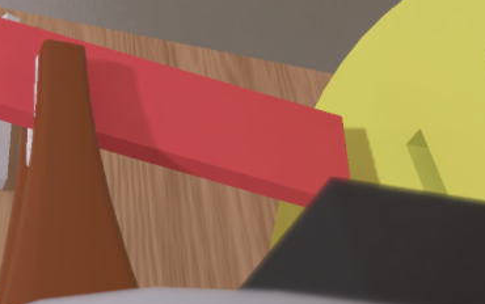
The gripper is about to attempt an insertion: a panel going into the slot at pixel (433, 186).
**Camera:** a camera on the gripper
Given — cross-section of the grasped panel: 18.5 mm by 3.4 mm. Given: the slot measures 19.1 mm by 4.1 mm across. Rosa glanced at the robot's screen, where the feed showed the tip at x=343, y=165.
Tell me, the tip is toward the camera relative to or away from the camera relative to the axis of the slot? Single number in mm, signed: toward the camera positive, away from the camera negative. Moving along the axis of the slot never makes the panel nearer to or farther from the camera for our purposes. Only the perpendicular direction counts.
-10.9
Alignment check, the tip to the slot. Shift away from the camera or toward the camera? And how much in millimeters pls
Toward, 10.9 mm
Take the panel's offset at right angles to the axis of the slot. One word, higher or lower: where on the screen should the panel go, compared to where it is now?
lower
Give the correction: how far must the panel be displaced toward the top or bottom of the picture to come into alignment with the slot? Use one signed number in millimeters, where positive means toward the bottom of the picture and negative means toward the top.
+1.0 mm
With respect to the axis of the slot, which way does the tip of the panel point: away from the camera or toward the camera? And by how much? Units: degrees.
Toward, 7 degrees
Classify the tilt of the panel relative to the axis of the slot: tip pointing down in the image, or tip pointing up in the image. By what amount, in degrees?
Down, 7 degrees
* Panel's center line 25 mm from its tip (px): x=192, y=121
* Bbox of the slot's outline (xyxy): [405, 128, 465, 250]
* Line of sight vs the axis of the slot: 54 degrees
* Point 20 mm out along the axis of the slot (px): x=308, y=166
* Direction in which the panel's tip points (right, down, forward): [0.96, 0.28, 0.03]
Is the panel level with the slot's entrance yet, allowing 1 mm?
No
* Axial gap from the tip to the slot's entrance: 8.3 mm
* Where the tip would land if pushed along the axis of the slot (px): x=390, y=172
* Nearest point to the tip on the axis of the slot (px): x=382, y=178
